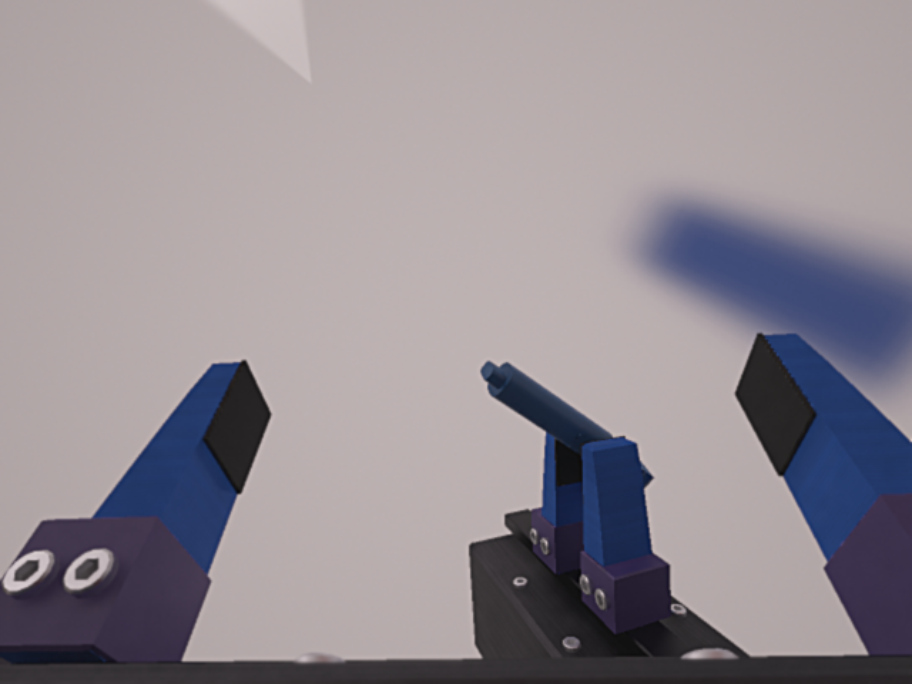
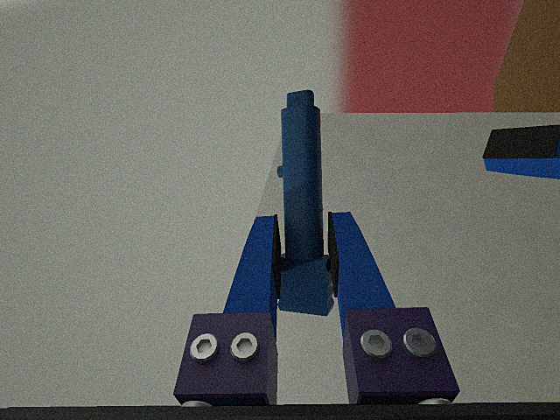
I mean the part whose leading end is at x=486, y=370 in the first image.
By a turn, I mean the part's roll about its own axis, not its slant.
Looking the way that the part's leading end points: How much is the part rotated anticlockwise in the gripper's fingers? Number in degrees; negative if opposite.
19
